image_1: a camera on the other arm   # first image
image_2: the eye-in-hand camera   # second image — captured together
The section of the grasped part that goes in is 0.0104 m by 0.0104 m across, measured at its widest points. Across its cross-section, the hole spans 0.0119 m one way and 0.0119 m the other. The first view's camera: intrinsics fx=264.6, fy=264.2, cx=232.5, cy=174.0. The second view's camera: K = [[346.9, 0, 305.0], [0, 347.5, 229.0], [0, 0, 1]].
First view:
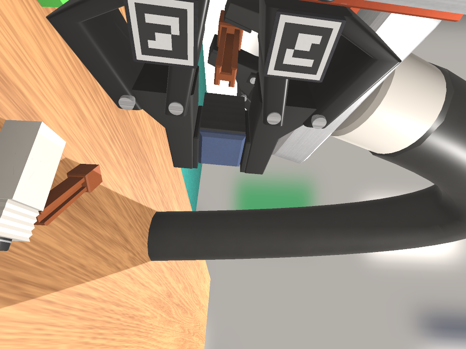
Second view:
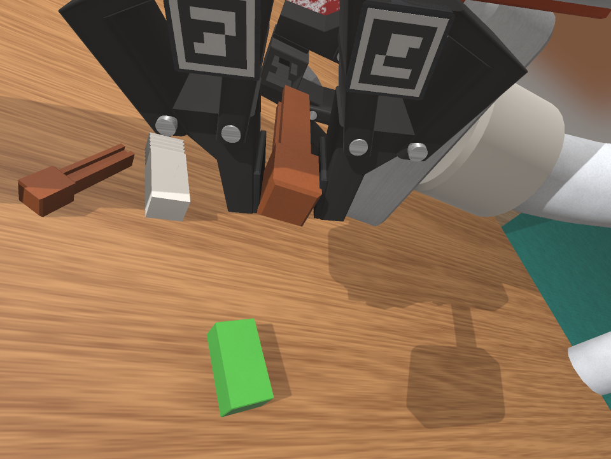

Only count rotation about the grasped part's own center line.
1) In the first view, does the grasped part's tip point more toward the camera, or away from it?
toward
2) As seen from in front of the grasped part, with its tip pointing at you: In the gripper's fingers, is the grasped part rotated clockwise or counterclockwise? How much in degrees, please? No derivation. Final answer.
counterclockwise, 16.2°
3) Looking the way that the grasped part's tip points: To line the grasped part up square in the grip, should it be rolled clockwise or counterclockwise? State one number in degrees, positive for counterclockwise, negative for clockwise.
16.2
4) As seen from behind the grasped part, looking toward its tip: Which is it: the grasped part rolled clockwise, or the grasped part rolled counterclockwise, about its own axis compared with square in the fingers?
clockwise
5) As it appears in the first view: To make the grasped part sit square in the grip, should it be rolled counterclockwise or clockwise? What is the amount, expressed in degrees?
clockwise, 16.2°
